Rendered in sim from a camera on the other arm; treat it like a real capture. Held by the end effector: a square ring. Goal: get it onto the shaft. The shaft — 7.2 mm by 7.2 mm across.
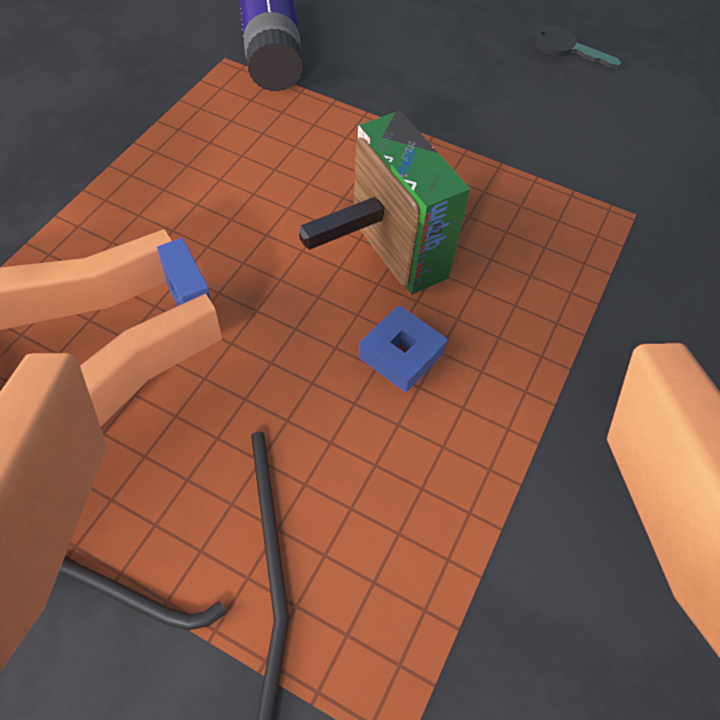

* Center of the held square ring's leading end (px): [199, 282]
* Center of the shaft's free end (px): [301, 239]
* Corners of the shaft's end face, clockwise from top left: [298, 232], [303, 239], [304, 246], [299, 239]
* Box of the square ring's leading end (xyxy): [181, 236, 216, 326]
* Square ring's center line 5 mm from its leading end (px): [186, 286]
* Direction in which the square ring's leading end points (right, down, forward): [0.88, -0.38, 0.30]
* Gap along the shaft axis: 42.7 mm
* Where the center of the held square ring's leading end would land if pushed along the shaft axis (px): [302, 241]

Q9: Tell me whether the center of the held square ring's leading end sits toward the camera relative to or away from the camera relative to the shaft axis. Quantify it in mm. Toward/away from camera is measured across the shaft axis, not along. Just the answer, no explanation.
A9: 0.5 mm away

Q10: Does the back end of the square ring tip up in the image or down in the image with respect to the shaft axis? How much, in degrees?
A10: 2° up

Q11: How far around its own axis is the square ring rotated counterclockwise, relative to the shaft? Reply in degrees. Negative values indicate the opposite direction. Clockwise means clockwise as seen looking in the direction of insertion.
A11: -2
